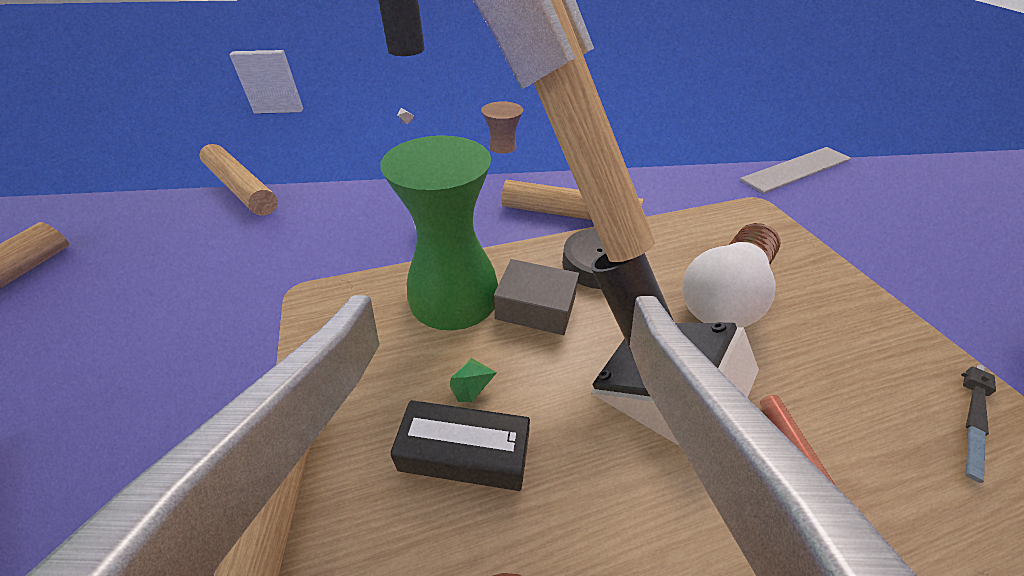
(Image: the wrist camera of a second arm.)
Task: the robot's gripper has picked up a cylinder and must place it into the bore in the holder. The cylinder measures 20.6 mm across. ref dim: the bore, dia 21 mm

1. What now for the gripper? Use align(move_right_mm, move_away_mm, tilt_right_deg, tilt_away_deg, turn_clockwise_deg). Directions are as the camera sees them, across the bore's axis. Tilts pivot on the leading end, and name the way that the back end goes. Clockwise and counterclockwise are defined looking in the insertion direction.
align(-7.2, 8.1, -1, -3, 0)
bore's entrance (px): [615, 256]
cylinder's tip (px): [631, 250]
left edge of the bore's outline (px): [594, 266]
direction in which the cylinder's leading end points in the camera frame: [0.44, 0.86, 0.28]
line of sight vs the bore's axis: 68°
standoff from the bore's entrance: 3 mm
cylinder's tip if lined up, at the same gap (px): [613, 251]
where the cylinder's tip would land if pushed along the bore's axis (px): [634, 256]
